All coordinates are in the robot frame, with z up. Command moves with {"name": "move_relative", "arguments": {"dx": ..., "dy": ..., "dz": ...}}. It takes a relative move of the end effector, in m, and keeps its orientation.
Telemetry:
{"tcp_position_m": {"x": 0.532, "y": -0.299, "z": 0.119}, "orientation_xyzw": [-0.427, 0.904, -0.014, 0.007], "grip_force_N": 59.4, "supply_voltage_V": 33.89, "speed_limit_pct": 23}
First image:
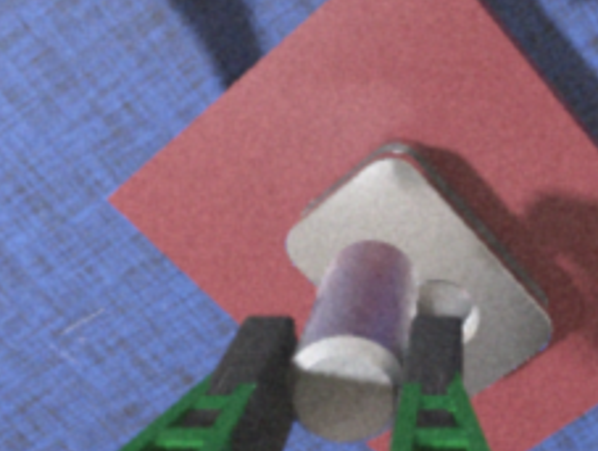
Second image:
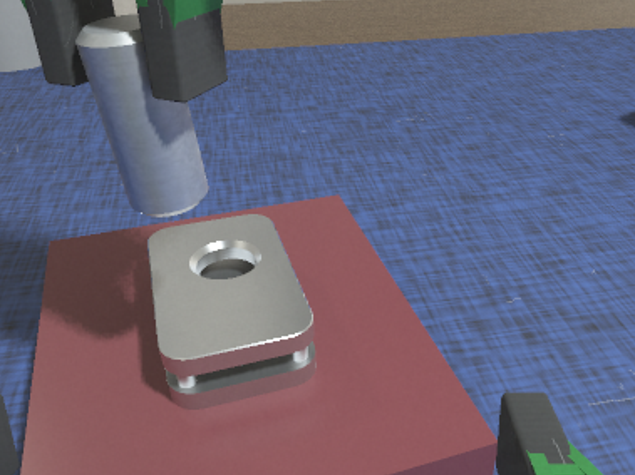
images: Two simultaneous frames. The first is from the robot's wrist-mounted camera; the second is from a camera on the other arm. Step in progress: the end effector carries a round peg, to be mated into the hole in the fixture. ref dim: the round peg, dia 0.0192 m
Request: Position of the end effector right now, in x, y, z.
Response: {"x": 0.532, "y": -0.299, "z": 0.119}
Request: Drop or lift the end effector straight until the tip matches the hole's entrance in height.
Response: {"name": "move_relative", "arguments": {"dx": 0.000, "dy": 0.000, "dz": -0.040}}
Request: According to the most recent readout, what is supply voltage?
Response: 33.89 V
